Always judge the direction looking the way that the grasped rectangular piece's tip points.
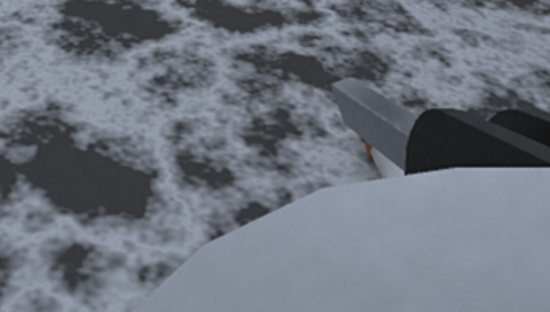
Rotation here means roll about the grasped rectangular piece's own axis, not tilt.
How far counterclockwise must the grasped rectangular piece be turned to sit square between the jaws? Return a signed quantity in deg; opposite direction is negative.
-21.4
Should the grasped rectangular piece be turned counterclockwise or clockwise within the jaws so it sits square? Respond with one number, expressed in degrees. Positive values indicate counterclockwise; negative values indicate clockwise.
-21.4
